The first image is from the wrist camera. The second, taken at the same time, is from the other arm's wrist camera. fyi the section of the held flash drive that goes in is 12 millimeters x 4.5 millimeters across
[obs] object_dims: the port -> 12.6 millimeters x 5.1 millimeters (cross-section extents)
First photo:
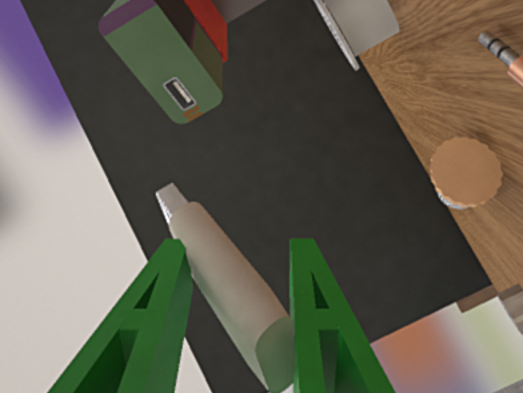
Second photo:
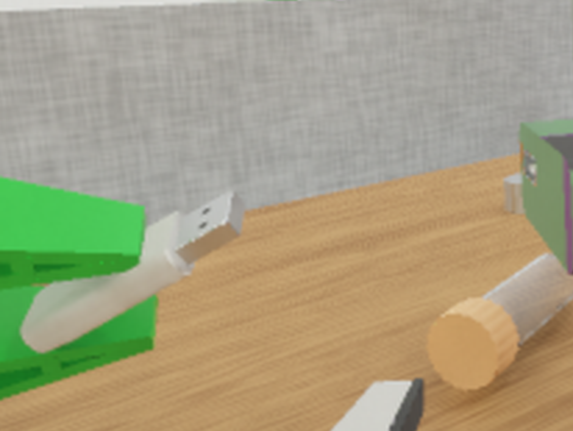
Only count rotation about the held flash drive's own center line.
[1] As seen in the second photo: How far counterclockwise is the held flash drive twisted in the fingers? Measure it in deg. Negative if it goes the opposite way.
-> -14
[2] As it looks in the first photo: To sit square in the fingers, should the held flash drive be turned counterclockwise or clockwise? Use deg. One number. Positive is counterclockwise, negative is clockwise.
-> -14
